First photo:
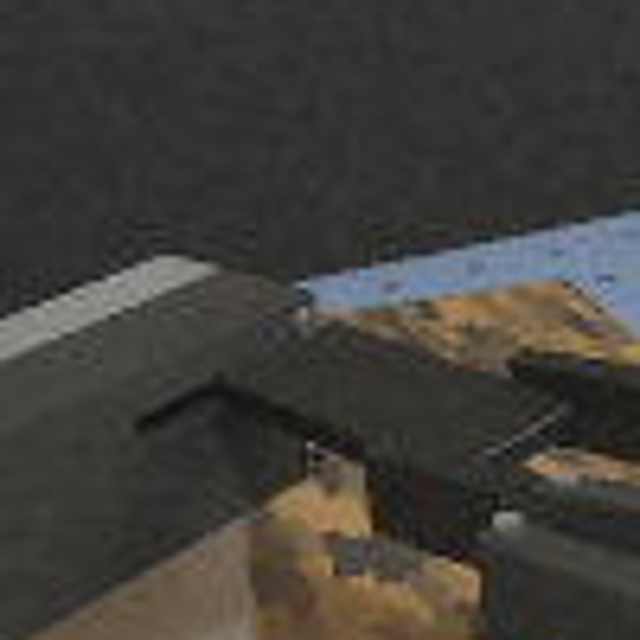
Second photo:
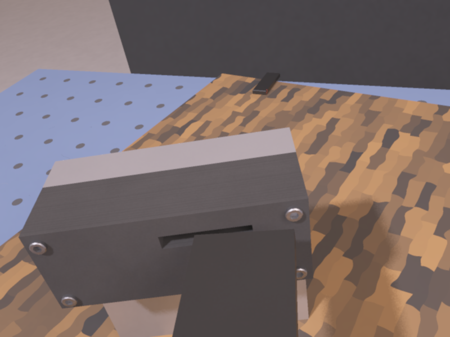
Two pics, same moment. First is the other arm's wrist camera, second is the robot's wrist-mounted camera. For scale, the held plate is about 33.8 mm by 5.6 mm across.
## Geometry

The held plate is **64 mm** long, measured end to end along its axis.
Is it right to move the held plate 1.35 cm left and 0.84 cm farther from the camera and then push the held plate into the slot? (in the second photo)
No. Tilt the held plate's back end 7° right, pivoting on its tip. Turn it 2° clockwise, as seen from its back end. Then make that move, and guide it straight in.
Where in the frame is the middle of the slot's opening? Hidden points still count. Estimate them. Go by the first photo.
[198, 403]
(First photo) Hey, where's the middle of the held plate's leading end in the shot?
[276, 359]
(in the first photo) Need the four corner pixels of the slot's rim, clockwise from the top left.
[134, 419], [254, 360], [257, 388], [137, 448]
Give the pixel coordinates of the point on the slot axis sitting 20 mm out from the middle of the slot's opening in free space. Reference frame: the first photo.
[271, 426]
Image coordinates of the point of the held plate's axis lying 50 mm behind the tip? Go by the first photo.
[457, 429]
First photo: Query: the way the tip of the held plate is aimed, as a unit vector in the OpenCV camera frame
[-0.64, -0.23, 0.73]
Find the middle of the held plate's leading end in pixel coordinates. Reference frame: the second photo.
[244, 237]
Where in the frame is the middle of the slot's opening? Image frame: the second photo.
[206, 237]
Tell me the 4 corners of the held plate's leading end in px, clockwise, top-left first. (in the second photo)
[194, 234], [294, 228], [295, 240], [198, 245]
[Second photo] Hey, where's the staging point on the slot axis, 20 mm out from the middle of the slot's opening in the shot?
[205, 280]
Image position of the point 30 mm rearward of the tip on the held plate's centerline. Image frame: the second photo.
[237, 314]
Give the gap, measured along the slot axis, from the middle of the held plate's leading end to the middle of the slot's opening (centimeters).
0.90 cm
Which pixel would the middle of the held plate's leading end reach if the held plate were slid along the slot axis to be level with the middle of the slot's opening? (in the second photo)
[243, 219]
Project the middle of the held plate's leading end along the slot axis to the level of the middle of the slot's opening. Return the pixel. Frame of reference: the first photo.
[244, 350]
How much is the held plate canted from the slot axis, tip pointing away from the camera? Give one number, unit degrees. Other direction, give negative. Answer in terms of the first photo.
6
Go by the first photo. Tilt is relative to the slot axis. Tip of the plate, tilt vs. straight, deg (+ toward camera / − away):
-6°
